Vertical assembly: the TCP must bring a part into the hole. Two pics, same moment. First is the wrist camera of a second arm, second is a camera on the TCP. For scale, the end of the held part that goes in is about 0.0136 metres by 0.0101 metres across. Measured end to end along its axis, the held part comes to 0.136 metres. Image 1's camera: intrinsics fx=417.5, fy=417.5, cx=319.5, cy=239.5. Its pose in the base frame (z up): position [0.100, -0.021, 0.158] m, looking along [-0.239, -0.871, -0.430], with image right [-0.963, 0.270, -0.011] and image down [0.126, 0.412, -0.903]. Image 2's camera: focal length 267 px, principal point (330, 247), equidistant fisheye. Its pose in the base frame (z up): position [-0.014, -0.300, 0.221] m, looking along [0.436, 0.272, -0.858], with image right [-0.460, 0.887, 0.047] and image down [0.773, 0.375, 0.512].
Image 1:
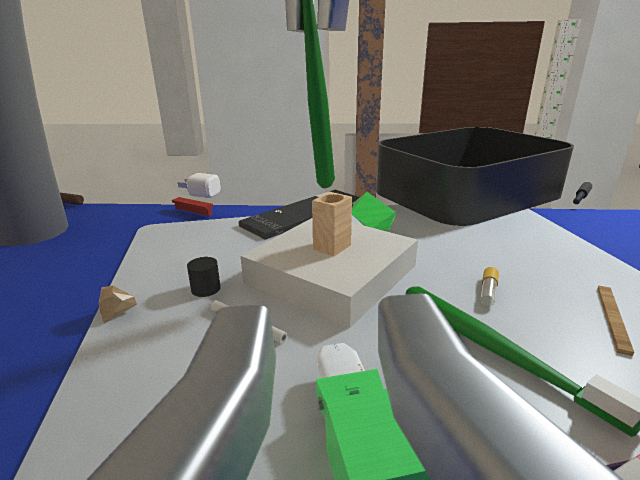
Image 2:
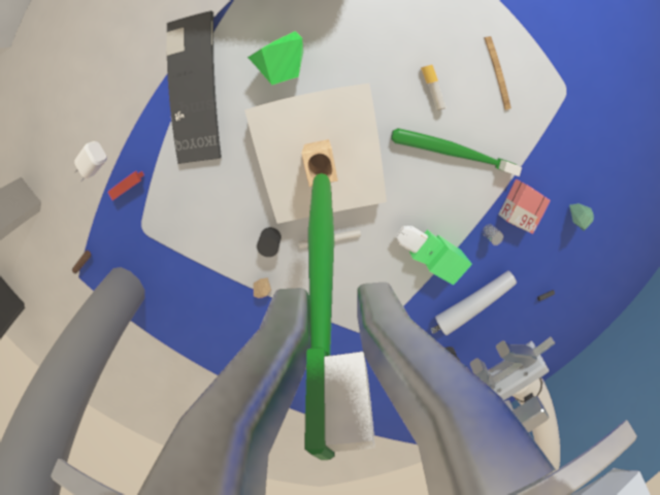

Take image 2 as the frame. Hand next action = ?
Tilt the part's rear end 6° up in the image, pivoting on its leading end. Move the part 6 mm up in the image. Then push it straight in.

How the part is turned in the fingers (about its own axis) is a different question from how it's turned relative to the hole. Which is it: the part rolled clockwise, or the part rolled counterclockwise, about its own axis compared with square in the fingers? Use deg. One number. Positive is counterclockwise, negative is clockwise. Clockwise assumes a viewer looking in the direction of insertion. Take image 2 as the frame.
9
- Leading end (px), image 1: (326, 186)
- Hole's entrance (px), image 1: (332, 198)
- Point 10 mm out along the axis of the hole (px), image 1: (332, 184)
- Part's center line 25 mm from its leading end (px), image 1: (322, 149)
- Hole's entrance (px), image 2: (320, 167)
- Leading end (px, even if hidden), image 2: (322, 182)
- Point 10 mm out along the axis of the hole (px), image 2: (320, 171)
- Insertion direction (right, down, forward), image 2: [-0.05, -0.51, 0.86]
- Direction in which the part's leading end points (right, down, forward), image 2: [-0.02, -0.59, 0.80]
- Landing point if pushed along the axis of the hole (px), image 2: (321, 177)
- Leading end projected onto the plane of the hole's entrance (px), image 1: (326, 201)
